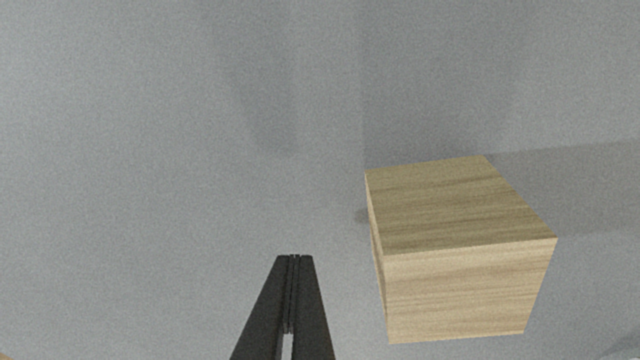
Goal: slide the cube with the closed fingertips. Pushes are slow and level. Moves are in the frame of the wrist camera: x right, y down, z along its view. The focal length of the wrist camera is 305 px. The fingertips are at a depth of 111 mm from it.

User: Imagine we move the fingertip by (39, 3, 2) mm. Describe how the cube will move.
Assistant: It slides, and turns counterclockwise by about 15° (seen from above).

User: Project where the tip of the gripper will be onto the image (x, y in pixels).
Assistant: (400, 265)

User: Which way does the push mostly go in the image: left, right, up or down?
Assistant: right

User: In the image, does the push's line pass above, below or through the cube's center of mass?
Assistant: Below it
